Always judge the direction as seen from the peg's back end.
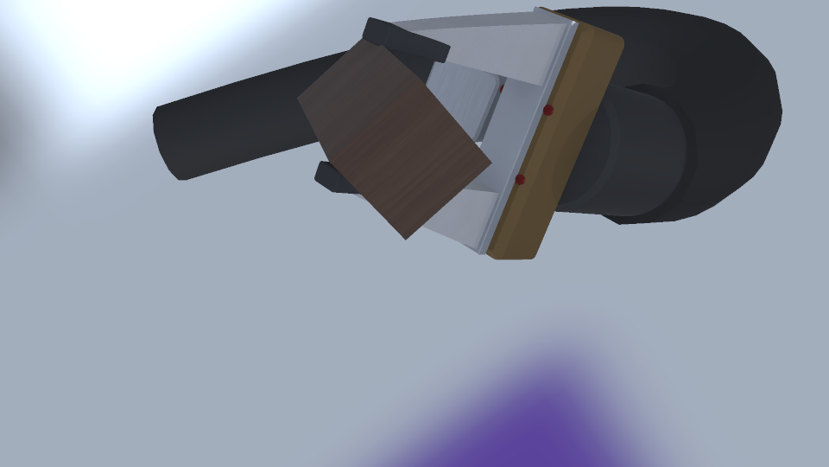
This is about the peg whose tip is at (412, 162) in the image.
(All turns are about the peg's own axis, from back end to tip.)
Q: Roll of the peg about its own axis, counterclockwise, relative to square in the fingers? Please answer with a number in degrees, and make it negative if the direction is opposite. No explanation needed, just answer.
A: 29.4
